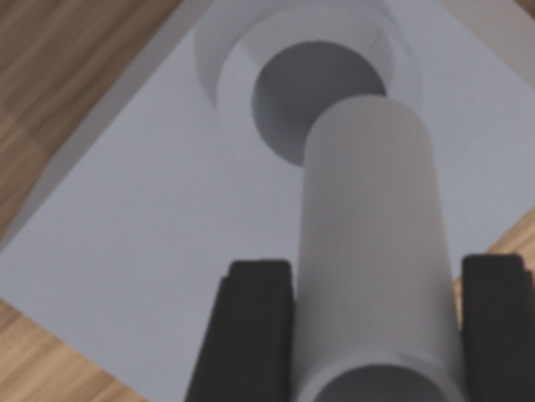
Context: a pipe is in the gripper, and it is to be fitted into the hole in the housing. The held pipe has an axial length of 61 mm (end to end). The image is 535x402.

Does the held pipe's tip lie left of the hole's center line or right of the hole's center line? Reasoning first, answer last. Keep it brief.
Leading end at [369, 155], hole at [319, 107]
Gap along the axis ≈ 9.6 mm
Pushed straight in, it lands at [370, 129]
Its miss has a component of 52.7 px right
Scale that way ≈ 7.0 px/mm
Offset = 52.7 / 7.0 = 7.5 mm
Answer: right
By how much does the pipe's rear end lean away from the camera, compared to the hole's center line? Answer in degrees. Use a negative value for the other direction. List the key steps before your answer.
If it were straight, the pipe would be seen about 23° from end-on
It's seen about 25° from end-on
Its rear end leans 25 - 23 = 2° away from the camera, so its leading end points towards the camera
Answer: 2
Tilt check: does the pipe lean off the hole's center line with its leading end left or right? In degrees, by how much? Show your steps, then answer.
Leading end at [369, 155]
50 mm back along its center line: [377, 361]
If it were straight, that would be at [359, 350]
The difference has a component of 19.4 px right
At about 9.76 px/mm, that's 19.4 / 9.76 = 2.0 mm
Its rear end leans asin(2.0 / 50) = 2° that way, so its leading end points left
Answer: 2° left
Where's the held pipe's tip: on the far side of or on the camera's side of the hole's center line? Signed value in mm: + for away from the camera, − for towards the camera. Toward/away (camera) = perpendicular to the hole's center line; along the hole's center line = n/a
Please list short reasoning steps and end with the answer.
Leading end at [369, 155], hole at [319, 107]
Gap along the axis ≈ 9.6 mm
Pushed straight in, it lands at [370, 129]
Its miss has a component of 16.5 px away from the camera
Scale that way ≈ 6.57 px/mm
Offset = 16.5 / 6.57 = 2.5 mm
Answer: 2.5
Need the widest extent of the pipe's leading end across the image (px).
129
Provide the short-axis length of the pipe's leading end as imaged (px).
117
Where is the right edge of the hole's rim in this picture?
[387, 114]
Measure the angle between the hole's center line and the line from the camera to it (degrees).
21
